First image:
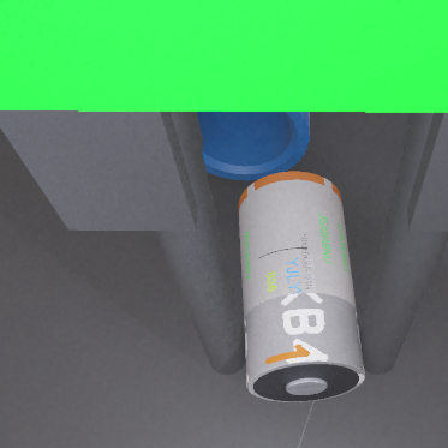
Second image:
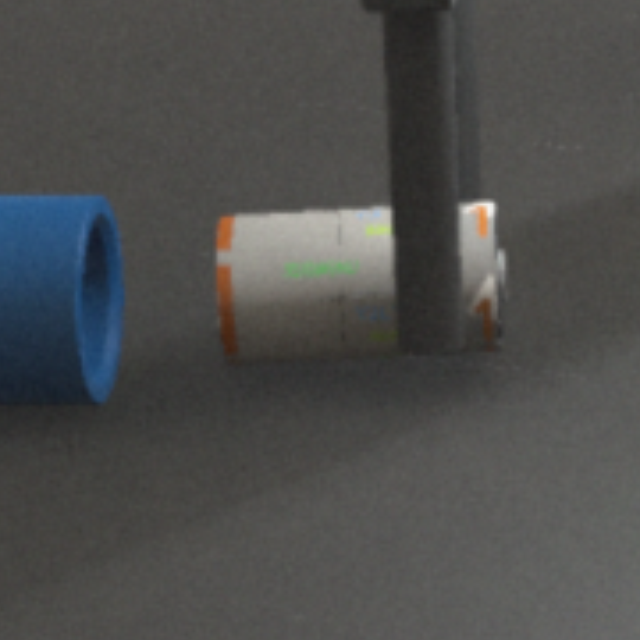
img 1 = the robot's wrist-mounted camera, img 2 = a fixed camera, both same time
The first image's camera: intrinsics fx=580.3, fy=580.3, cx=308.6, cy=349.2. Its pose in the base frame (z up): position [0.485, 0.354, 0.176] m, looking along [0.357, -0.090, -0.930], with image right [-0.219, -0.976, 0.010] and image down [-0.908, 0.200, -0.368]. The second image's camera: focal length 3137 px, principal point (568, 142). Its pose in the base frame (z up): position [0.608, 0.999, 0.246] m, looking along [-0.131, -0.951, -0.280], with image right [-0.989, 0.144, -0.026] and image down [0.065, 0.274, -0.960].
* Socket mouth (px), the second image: (101, 299)
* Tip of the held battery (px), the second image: (224, 290)
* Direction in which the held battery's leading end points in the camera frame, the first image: [-0.09, -0.92, 0.39]
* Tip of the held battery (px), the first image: (290, 205)
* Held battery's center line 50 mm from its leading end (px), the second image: (449, 279)
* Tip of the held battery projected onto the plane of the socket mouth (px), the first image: (290, 145)

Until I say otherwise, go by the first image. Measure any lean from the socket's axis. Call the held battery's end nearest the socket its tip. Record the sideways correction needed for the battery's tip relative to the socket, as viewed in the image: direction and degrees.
Right, 5°

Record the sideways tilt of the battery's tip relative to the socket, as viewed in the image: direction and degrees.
Left, 5°
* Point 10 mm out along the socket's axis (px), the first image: (239, 161)
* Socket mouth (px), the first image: (240, 137)
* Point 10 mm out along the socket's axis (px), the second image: (146, 299)

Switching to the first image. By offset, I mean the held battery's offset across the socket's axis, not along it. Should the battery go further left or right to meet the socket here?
left

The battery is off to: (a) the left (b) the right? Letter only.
b

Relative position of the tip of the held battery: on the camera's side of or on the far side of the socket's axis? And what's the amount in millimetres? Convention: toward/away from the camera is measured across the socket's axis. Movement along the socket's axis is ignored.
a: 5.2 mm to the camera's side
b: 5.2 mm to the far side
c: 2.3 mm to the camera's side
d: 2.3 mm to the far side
d

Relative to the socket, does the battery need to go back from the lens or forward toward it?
Forward toward the lens, 2.3 mm.
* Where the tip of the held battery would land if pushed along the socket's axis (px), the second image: (118, 290)

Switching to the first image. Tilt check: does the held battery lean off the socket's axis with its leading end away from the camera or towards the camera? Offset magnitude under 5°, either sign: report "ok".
ok

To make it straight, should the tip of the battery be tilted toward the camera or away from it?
The tip should be tilted 2° toward the camera.
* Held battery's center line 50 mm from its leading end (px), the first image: (303, 348)

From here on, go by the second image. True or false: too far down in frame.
False

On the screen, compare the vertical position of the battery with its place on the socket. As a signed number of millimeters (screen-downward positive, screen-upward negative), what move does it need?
+1.9 mm
